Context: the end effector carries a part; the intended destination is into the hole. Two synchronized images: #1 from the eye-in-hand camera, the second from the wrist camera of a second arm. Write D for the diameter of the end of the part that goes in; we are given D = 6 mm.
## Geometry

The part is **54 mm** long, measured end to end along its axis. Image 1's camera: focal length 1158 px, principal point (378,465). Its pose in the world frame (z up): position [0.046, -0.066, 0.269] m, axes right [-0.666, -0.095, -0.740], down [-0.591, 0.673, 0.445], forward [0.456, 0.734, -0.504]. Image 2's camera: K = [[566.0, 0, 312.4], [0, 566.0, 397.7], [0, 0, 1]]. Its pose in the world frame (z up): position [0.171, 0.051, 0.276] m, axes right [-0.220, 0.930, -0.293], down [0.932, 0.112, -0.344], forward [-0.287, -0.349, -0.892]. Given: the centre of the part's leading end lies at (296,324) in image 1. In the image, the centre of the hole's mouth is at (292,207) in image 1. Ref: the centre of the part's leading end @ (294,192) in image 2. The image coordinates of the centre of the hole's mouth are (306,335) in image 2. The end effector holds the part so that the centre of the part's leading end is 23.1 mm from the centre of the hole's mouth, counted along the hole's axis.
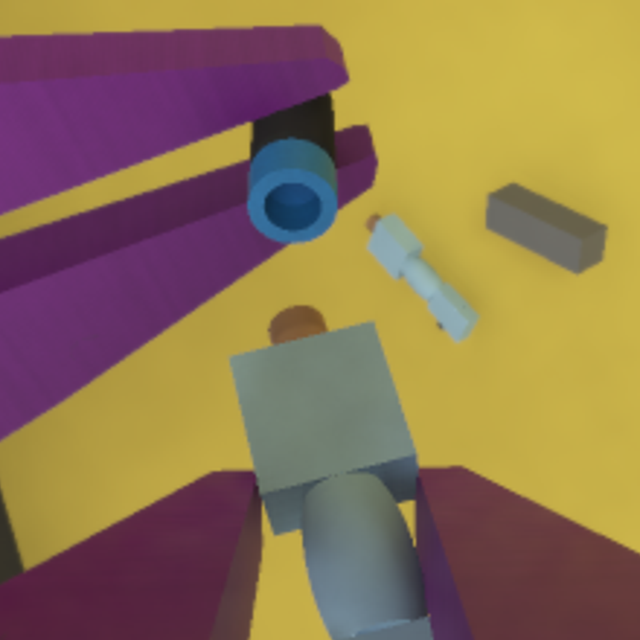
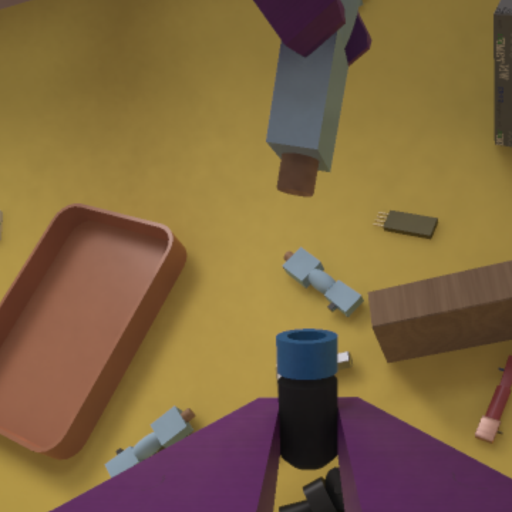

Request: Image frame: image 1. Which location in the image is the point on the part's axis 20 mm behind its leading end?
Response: (339,480)
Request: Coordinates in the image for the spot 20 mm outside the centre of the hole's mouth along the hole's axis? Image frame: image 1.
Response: (292,317)
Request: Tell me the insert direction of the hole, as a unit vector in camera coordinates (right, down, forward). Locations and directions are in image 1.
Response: [-0.05, -0.74, 0.67]
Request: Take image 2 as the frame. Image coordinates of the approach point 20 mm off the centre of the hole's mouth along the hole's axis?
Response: (304,213)
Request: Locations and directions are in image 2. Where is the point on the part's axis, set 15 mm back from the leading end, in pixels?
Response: (311,92)
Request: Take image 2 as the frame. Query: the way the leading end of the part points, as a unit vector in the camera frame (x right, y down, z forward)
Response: [-0.17, 0.97, 0.19]
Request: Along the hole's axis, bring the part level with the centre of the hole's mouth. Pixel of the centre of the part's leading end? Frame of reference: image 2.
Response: (298,334)
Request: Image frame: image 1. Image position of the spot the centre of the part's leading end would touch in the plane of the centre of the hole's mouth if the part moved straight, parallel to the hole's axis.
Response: (296,194)
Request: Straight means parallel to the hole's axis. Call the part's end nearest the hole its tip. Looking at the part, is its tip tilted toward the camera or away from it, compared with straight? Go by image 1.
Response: toward
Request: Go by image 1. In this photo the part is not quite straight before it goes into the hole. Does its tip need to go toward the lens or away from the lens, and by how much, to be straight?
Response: Away from the lens, 7.5°
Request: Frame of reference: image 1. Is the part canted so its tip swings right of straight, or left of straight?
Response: Left
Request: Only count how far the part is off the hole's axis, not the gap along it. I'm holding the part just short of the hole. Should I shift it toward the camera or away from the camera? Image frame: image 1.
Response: I should shift it away from the camera.
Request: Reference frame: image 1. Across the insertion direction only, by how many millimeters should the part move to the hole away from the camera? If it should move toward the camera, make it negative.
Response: +1.7 mm
